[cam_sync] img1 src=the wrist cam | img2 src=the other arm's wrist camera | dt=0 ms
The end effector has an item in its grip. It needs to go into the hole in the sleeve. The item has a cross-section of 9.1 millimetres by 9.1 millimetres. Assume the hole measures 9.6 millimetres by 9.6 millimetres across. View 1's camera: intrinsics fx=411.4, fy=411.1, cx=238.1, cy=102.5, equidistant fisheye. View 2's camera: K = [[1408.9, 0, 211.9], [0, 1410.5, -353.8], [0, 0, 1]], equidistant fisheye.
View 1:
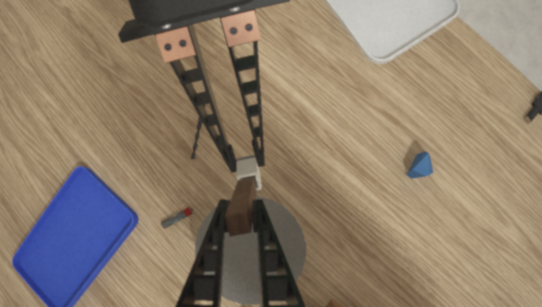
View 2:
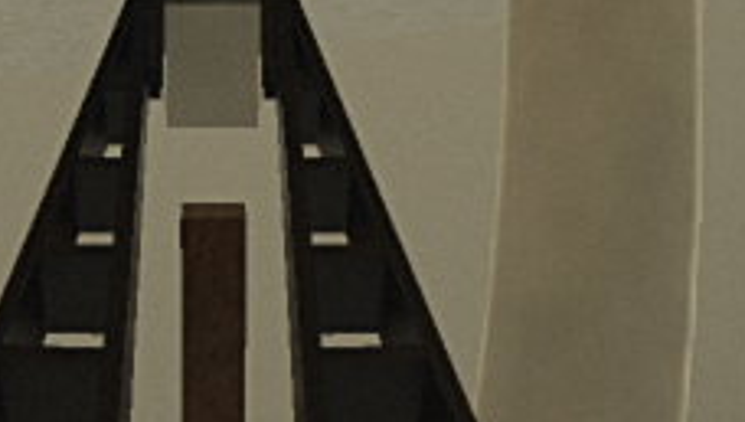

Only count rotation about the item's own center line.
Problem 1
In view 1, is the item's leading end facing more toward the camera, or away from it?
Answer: Away

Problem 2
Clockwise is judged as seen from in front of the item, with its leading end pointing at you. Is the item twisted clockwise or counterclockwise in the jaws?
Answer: Clockwise
